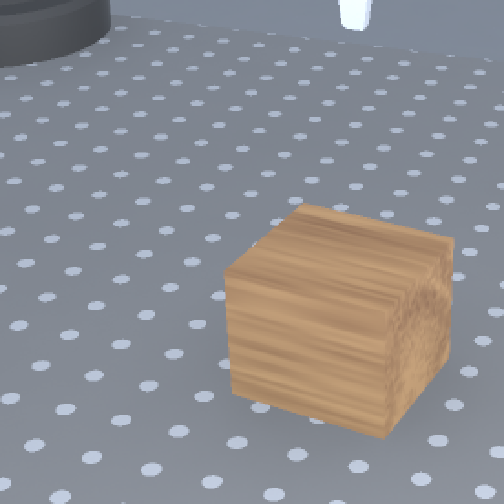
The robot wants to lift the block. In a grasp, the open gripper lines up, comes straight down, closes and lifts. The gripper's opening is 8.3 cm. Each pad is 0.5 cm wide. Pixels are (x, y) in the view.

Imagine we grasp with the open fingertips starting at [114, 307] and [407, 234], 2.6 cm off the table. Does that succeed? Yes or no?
No
